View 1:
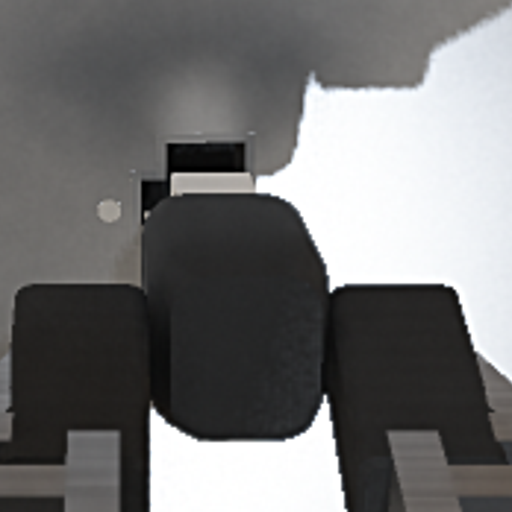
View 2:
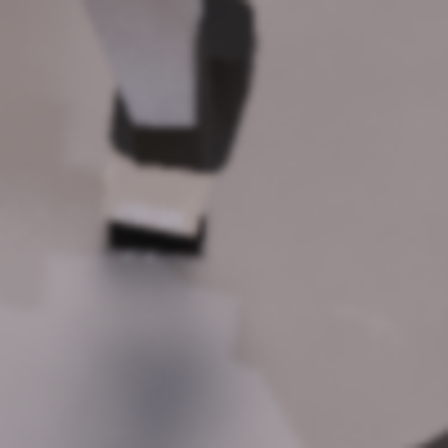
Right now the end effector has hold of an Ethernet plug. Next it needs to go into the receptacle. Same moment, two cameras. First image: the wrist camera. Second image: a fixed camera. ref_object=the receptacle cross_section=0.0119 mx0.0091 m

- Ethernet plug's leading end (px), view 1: (209,238)
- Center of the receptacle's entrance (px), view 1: (206,206)
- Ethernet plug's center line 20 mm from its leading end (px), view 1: (227,300)
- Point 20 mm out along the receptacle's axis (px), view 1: (219,293)
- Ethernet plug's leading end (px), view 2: (149,205)
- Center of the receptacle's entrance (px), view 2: (156,231)
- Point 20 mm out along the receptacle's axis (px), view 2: (164,126)
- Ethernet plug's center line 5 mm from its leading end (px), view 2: (156,180)
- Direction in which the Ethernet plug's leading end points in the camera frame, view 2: [-0.12, 0.70, 0.71]
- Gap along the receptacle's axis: 5.0 mm
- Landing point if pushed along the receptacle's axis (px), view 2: (148,231)
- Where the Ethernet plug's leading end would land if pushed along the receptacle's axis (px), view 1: (206,218)
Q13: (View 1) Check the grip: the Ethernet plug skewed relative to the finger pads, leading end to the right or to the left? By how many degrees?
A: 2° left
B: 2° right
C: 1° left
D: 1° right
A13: A
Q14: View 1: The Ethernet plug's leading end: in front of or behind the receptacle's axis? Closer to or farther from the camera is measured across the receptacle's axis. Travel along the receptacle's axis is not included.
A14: Behind
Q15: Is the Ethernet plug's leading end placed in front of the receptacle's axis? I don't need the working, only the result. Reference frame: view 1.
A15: No
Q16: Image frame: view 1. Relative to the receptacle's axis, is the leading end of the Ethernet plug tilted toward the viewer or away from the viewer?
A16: Away
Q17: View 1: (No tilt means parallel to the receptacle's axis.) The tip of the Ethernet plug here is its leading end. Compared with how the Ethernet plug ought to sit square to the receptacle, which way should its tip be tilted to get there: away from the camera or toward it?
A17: Toward it
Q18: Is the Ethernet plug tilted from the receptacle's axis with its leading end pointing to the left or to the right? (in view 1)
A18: Left
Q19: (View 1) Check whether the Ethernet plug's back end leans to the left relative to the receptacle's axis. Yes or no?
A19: No
